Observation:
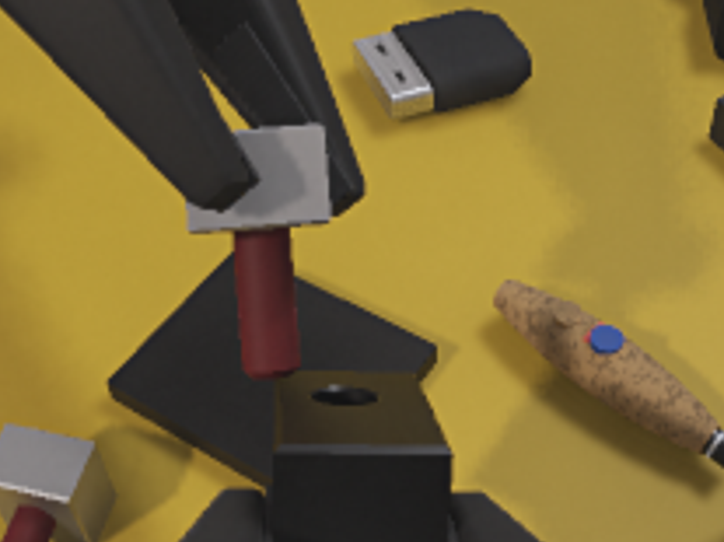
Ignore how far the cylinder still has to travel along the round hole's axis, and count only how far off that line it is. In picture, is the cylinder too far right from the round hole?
No
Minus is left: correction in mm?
9 mm
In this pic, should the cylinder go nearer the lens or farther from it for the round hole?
Nearer
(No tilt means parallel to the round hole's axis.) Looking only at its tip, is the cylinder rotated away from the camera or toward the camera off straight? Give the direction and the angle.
Toward the camera, 7°
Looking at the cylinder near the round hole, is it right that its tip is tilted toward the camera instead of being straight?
Yes
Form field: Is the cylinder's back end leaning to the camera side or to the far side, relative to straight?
The back end leans 7° to the far side.
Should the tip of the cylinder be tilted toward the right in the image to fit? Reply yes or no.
no
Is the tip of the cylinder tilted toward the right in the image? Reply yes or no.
yes
